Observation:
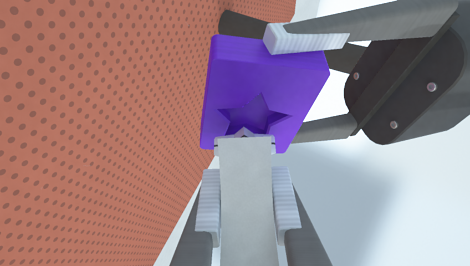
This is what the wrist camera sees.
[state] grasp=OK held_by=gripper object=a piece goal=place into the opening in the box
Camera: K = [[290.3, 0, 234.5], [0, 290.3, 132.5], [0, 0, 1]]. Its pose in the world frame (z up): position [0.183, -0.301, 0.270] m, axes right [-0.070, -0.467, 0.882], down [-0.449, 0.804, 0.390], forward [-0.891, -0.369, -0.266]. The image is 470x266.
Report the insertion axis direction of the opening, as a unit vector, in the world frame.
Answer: [-0.15, -0.85, -0.51]
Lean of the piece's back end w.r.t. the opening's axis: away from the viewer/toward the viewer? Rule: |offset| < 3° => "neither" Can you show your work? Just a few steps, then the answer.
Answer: If it were straight, the piece would be seen about 56° from end-on
It's seen about 66° from end-on
Its back end leans 66 - 56 = 10° away from the viewer, so its tip points toward the viewer
=> Away
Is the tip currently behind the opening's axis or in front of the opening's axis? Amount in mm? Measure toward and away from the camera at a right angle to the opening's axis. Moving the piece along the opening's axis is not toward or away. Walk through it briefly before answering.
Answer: Tip at [244, 139], opening at [251, 120]
Gap along the axis ≈ 8.1 mm
Pushed straight in, it lands at [243, 126]
Its miss has a component of 5.3 px away from the viewer
Scale that way ≈ 1.17 px/mm
Offset = 5.3 / 1.17 = 4.5 mm
=> Behind, 4.5 mm
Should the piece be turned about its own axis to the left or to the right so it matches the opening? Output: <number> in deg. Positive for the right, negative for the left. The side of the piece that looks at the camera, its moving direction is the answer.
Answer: +13
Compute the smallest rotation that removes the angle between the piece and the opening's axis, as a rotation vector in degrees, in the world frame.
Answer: [2, 5, -9]
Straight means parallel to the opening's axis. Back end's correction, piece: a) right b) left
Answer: a
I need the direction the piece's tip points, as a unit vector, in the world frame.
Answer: [0.03, -0.87, -0.49]
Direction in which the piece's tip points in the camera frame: [-0.02, -0.91, 0.42]
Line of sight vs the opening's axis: 52°
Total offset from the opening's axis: 6.2 mm
